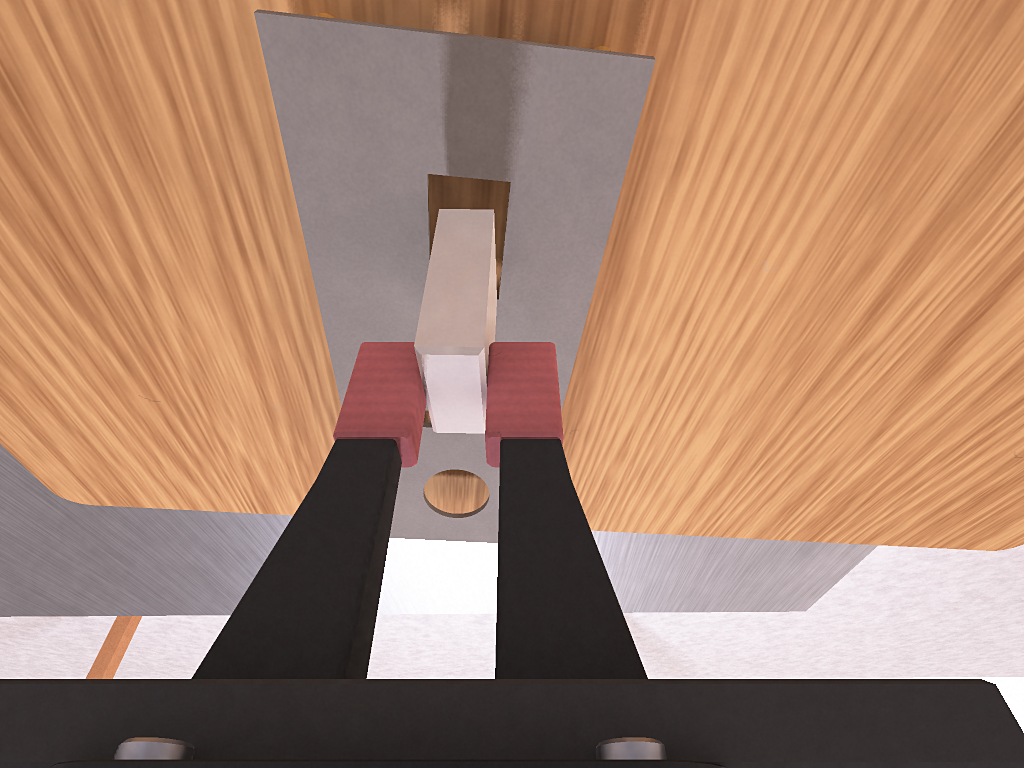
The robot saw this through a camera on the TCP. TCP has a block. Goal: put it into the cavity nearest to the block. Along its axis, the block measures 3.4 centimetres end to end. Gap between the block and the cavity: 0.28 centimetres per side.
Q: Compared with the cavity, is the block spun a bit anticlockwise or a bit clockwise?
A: anticlockwise
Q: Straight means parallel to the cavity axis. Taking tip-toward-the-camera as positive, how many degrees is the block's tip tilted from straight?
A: 5 degrees
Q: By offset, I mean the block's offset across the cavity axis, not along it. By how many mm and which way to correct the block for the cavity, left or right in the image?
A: 1 mm left
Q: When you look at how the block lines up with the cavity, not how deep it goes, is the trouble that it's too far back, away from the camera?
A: No
